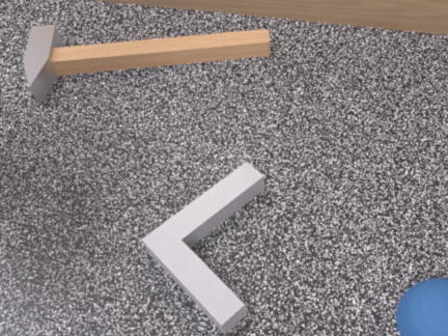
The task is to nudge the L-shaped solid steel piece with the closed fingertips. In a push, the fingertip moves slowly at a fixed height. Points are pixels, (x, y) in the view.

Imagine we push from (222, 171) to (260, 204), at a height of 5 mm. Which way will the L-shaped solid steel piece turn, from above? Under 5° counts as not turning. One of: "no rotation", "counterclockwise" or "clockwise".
clockwise
